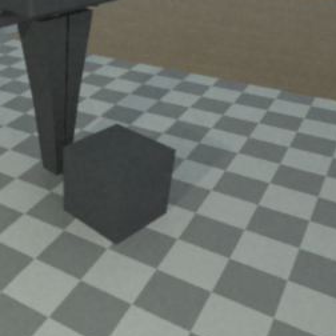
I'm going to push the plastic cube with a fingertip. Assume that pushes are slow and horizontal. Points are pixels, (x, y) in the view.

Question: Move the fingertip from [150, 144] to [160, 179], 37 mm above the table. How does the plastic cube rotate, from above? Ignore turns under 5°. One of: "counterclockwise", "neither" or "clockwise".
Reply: clockwise
